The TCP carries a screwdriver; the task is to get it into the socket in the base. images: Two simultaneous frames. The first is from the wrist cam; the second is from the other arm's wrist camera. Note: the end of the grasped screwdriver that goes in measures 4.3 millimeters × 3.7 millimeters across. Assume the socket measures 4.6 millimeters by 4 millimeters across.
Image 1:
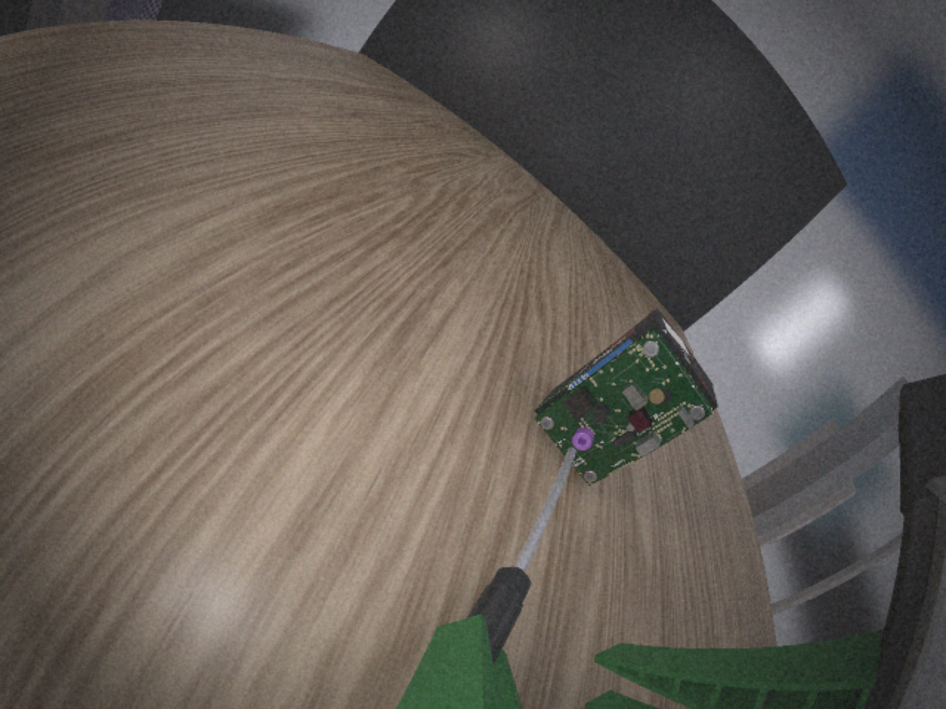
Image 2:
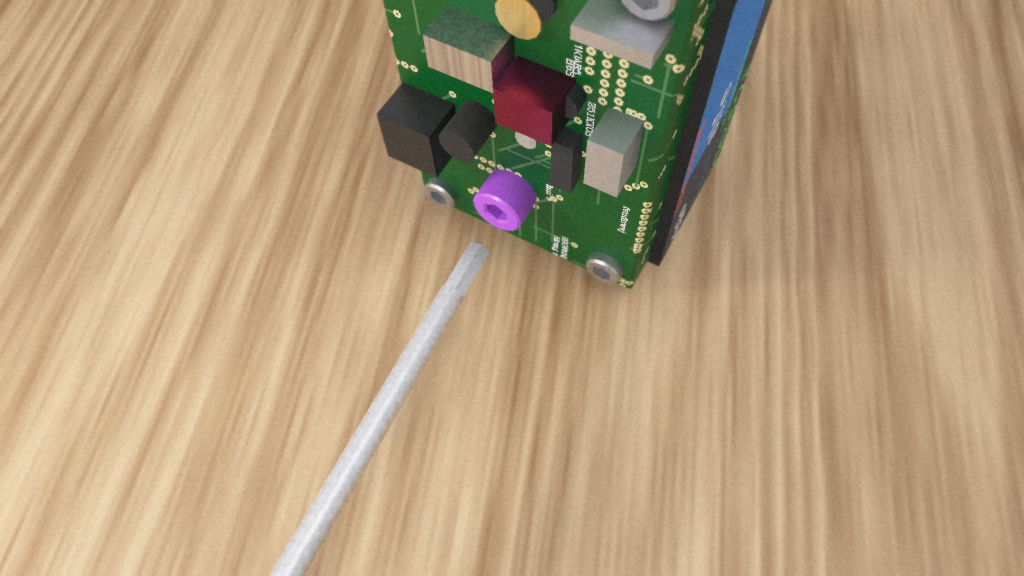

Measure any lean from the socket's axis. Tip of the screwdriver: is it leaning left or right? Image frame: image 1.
Left.
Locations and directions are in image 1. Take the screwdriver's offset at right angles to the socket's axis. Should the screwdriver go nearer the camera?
Yes
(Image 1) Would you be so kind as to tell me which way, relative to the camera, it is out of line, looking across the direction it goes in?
Away from the camera
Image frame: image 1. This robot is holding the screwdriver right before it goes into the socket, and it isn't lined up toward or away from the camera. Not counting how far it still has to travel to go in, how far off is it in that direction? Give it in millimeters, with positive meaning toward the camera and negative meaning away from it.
-3.0 mm
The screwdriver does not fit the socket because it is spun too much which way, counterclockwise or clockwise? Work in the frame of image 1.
clockwise
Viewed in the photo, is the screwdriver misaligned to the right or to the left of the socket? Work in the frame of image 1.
Left
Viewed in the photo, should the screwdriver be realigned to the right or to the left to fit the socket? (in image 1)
Right
